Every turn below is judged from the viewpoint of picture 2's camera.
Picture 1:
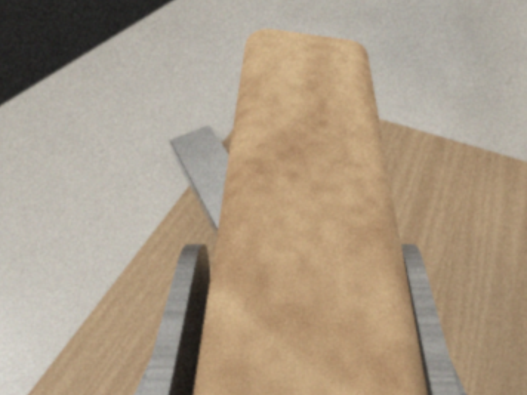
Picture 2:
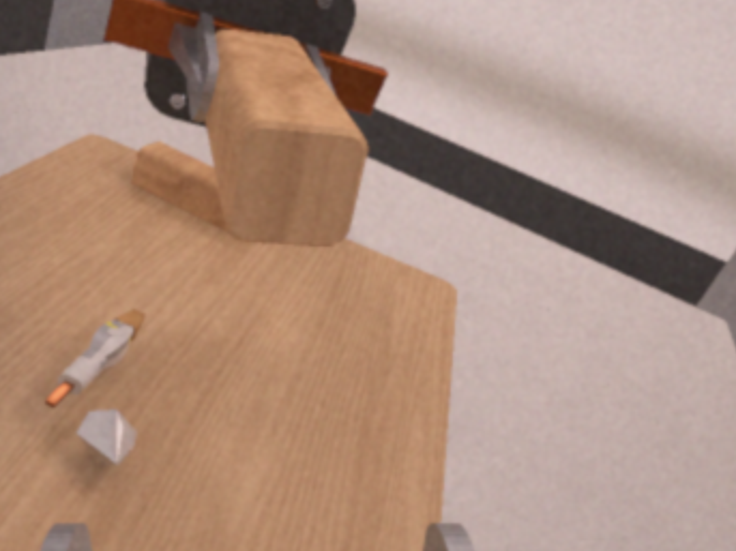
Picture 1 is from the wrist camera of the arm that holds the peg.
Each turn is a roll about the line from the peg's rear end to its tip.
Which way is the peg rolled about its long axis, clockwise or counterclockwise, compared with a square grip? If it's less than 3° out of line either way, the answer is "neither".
Counterclockwise
